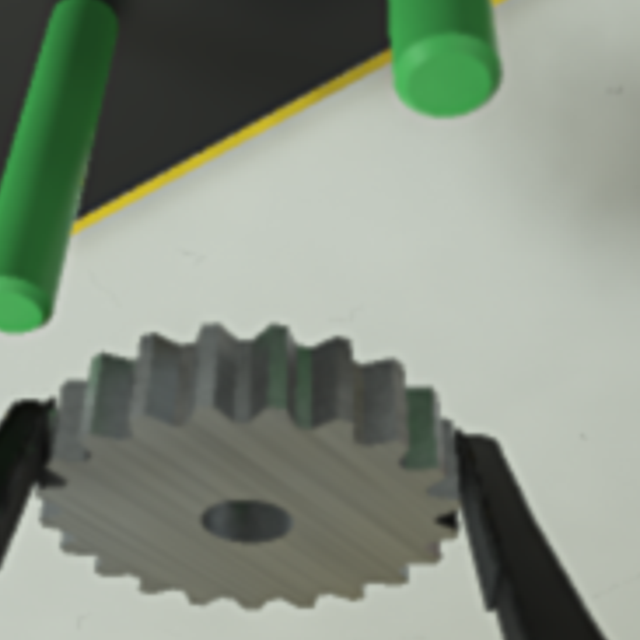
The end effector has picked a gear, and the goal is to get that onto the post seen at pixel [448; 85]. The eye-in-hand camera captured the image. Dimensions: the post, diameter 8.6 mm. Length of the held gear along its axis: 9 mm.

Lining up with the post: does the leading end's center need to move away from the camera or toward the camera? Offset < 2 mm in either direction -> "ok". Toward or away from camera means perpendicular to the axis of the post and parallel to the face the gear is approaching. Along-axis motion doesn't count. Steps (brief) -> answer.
Leading end at (250, 443), post at (448, 85)
Gap along the axis ≈ 5.4 mm
Pushed straight on, it lands at (253, 399)
Its miss has a component of 309.1 px away from the camera
Scale that way ≈ 7.31 px/mm
Offset = 309.1 / 7.31 = 42.3 mm
Answer: Toward

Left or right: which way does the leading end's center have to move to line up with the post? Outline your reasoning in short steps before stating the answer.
Leading end at (250, 443), post at (448, 85)
Gap along the axis ≈ 5.4 mm
Pushed straight on, it lands at (253, 399)
Its miss has a component of 188.9 px left
Scale that way ≈ 10.92 px/mm
Offset = 188.9 / 10.92 = 17.3 mm
Answer: Right

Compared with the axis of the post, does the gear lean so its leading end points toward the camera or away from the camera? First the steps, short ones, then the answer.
If it were straight, the gear would be seen about 57° from end-on
It's seen about 59° from end-on
Its rear end leans 59 - 57 = 2° away from the camera, so its leading end points toward the camera
Answer: Toward
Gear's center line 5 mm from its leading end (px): (248, 487)
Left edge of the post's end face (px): (406, 86)
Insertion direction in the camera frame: [0.07, -0.71, 0.70]
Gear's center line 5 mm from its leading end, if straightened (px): (247, 485)
